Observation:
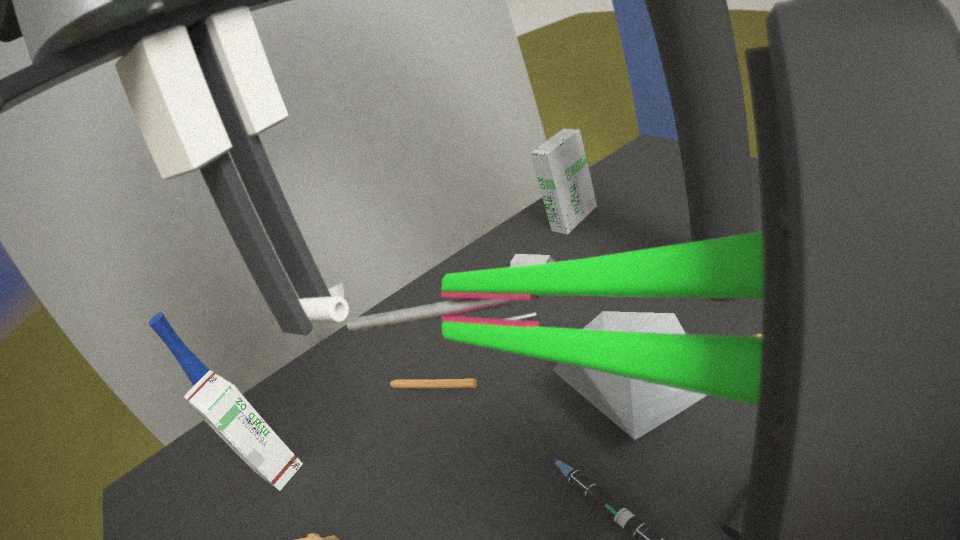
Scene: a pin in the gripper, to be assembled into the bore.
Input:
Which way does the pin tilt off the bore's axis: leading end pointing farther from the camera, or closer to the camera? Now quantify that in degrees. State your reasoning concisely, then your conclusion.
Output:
If it were straight, the pin would be seen about 43° from end-on
It's seen about 54° from end-on
Its rear end leans 54 - 43 = 11° farther from the camera, so its leading end points closer to the camera
Answer: Closer, 11 degrees
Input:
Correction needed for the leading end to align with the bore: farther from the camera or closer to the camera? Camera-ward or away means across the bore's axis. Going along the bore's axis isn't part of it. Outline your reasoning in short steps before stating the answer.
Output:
Leading end at (350, 325), bore at (339, 309)
Gap along the axis ≈ 7.6 mm
Pushed straight in, it lands at (334, 325)
Its miss has a component of 5.6 px closer to the camera
Scale that way ≈ 2.26 px/mm
Offset = 5.6 / 2.26 = 2.5 mm
Answer: Farther
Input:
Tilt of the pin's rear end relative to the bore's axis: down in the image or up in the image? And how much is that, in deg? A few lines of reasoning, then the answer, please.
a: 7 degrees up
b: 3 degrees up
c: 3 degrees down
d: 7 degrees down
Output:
Leading end at (350, 325)
30 mm back along its center line: (433, 311)
If it were straight, that would be at (423, 324)
The difference has a component of 12.9 px up in the image
At about 3.53 px/mm, that's 12.9 / 3.53 = 3.7 mm
Its rear end leans asin(3.7 / 30) = 7° that way, so its leading end points down in the image
Answer: a
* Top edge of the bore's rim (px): (339, 302)
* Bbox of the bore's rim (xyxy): [334, 302, 345, 316]
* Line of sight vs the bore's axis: 42 degrees
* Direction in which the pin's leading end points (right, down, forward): [-0.92, 0.19, 0.35]
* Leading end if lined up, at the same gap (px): (355, 308)
